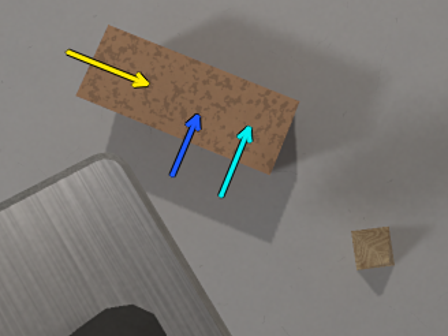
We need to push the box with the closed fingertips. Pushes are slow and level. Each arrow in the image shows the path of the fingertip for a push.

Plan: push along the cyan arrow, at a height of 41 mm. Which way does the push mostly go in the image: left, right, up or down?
up

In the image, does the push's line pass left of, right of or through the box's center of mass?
Right of it

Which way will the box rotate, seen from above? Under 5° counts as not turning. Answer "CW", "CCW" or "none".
CCW
